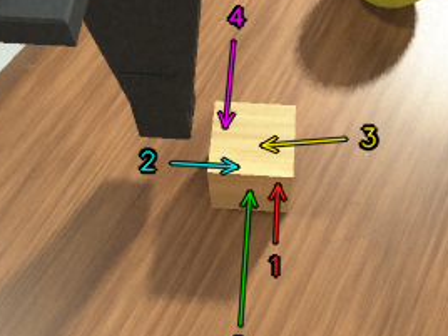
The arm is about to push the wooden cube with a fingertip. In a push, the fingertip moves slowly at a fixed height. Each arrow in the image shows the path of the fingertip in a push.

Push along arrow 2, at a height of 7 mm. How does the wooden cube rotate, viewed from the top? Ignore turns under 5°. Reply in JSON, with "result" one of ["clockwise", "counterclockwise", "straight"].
{"result": "straight"}
